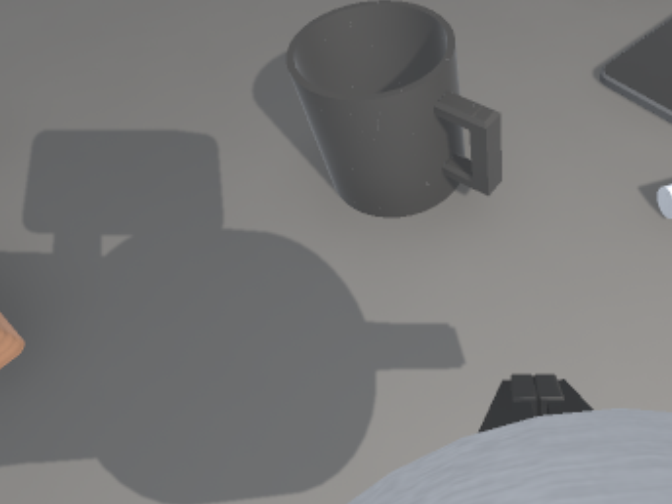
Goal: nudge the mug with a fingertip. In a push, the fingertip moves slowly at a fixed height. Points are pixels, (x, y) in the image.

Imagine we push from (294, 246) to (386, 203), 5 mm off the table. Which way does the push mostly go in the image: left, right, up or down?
right

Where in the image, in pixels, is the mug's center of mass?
(398, 125)

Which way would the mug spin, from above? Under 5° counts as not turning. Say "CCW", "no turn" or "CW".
CCW
